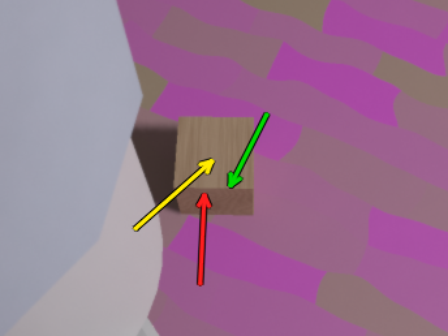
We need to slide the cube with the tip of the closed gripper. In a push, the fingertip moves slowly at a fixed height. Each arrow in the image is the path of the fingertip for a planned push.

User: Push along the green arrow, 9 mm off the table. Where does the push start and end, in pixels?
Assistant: From (266, 114) to (230, 185)

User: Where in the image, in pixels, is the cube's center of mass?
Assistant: (216, 166)

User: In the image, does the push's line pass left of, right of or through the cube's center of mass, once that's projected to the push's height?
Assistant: Right of it

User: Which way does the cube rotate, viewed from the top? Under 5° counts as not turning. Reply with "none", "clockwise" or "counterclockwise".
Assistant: clockwise
